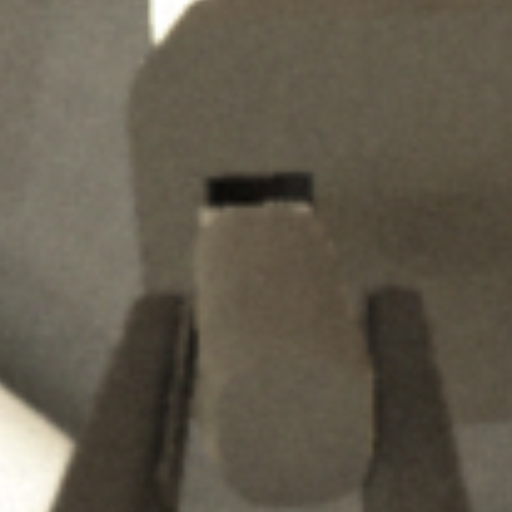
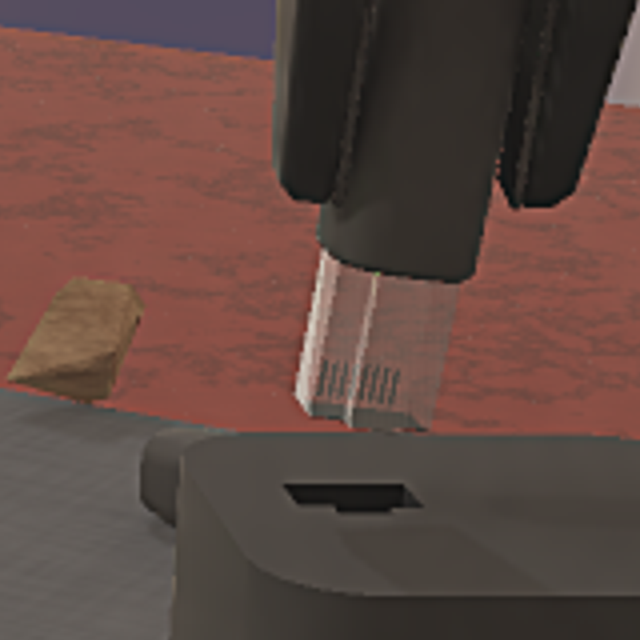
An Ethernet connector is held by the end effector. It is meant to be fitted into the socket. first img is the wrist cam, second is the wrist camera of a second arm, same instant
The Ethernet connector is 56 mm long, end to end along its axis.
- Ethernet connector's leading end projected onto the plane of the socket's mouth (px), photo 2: (354, 499)
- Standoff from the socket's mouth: 8.2 mm

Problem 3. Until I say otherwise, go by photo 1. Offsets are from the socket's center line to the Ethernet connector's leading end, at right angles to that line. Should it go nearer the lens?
Yes

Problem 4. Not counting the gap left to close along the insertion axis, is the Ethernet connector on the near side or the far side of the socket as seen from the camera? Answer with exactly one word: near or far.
far

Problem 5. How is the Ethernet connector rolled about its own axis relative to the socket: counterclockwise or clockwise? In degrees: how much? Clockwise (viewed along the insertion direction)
Clockwise, 1.5°
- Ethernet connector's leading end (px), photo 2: (361, 415)

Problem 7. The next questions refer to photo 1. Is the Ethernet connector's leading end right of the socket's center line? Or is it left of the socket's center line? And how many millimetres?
Right, 0.3 mm
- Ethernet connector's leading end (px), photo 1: (256, 234)
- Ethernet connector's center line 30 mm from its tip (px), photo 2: (424, 102)
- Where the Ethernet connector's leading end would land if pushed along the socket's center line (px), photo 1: (261, 214)
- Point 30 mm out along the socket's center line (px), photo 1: (240, 287)
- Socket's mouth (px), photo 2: (352, 495)
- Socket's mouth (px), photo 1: (260, 204)

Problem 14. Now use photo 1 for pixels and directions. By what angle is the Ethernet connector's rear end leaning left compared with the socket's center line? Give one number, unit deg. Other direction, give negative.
-6.5

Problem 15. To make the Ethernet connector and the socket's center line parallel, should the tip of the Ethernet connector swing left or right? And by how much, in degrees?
Right, 6.5°
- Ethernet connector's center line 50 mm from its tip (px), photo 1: (289, 408)
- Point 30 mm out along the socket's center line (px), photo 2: (376, 184)
